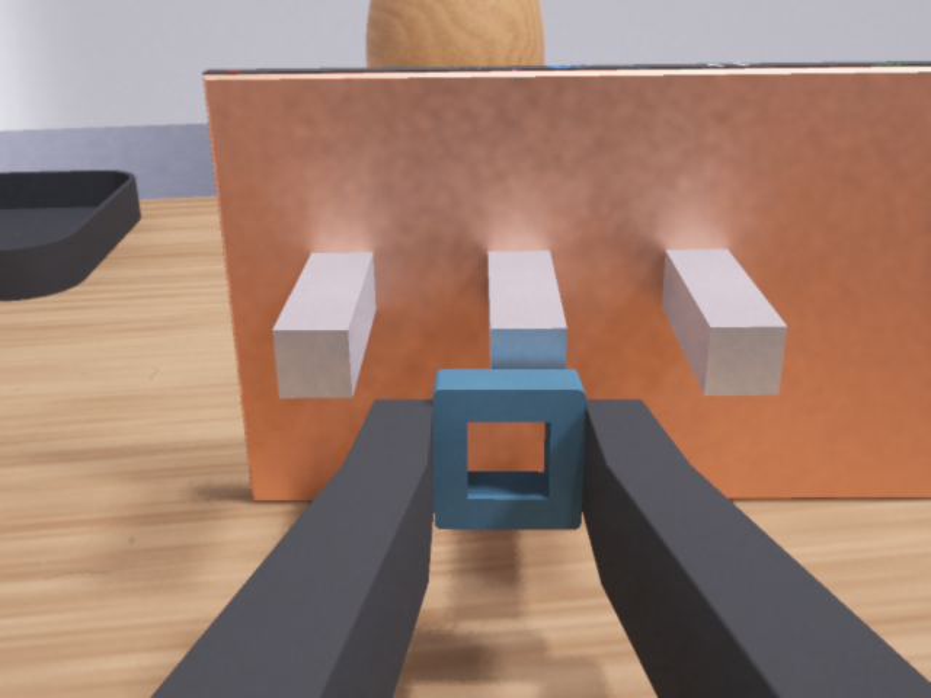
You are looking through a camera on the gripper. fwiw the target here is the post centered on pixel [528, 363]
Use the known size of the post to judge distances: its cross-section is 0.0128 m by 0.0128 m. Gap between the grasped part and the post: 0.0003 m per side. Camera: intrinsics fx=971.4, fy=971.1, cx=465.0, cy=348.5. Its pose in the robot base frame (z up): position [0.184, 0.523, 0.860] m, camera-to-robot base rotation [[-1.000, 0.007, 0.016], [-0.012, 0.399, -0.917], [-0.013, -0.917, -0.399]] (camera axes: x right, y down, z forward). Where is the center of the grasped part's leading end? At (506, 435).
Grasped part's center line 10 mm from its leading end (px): (508, 457)
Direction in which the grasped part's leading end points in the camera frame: [0.01, -0.27, 0.96]
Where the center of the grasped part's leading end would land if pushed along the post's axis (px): (505, 427)
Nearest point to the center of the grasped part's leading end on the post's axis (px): (529, 370)
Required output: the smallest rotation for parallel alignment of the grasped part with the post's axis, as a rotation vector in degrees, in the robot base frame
[-8, 0, 0]
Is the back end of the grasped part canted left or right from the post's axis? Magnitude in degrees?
Right, 1.1 deg
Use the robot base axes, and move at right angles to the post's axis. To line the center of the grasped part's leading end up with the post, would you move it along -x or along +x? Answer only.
-x
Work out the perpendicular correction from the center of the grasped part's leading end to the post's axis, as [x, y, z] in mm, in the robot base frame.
[-3.8, 0.0, 12.3]
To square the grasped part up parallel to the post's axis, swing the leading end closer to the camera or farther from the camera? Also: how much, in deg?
Closer, 7.7 deg
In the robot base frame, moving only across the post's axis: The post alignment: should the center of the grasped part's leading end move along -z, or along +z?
+z
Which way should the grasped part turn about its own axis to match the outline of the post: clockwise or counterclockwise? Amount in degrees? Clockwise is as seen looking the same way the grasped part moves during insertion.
Counterclockwise, 0.7 deg
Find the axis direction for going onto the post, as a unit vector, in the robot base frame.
[0.00, -1.00, 0.00]
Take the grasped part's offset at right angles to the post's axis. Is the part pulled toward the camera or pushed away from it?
pushed
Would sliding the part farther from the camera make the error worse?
Yes
